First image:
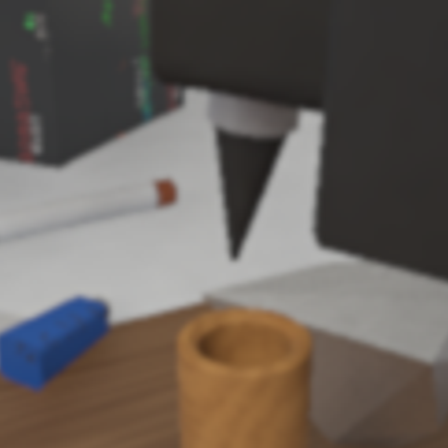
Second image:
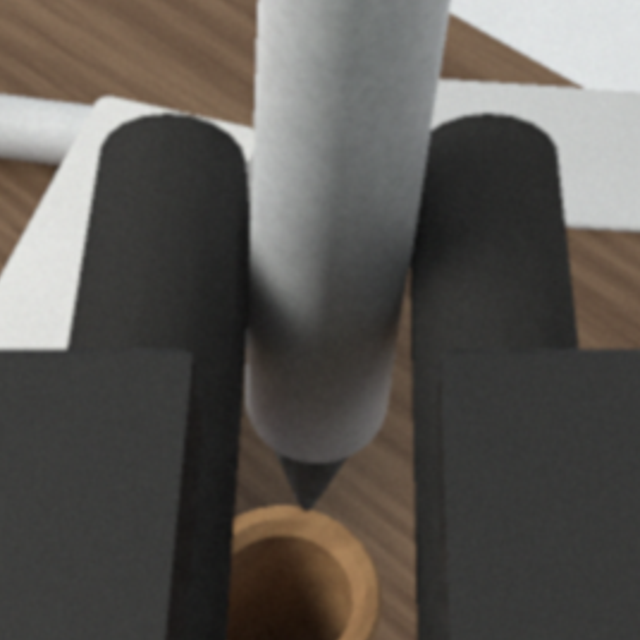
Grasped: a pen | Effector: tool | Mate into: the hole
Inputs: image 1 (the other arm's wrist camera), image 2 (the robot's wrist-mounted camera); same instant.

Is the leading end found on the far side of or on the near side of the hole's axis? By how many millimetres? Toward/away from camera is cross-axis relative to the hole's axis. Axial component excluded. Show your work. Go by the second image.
The second image: leading end at [306, 505], hole at [283, 592]
The first image: leading end at [233, 259], hole at [245, 337]
Let g be the gap along the axis, d the offset away from the second image's camera, and s the offset to the right in the second image
s ≈ 1.3 mm
In the second image it looks 6.5 mm out along the axis: 0.5 g + 0.87 d - 0.01 s = 6.5
In the first image it looks 9.1 mm out along the axis: 0.87 g + 0.21 d + 0.45 s = 9.1
Solving: g = 9.3 mm, d = 2.2 mm
=> 2.2 mm to the far side

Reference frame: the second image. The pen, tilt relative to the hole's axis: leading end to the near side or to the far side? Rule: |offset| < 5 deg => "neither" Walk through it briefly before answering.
If it were straight, the pen would be seen about 32° from end-on
It's seen about 25° from end-on
Its top leans 32 - 25 = 7° to the near side, so its leading end points to the far side
=> Far side
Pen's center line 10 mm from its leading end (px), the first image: [244, 181]
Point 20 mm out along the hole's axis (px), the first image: [246, 179]
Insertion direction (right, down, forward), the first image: [-0.01, 0.79, 0.61]
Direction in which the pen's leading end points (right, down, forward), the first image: [-0.13, 0.76, 0.64]
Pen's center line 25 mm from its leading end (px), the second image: [322, 340]
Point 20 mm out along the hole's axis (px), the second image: [292, 448]
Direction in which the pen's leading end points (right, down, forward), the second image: [-0.07, 0.71, 0.71]
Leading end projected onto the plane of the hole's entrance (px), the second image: [301, 569]
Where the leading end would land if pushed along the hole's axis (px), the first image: [233, 329]

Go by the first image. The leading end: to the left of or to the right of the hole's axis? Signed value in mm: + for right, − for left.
-1.4

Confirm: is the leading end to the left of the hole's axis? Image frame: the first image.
Yes
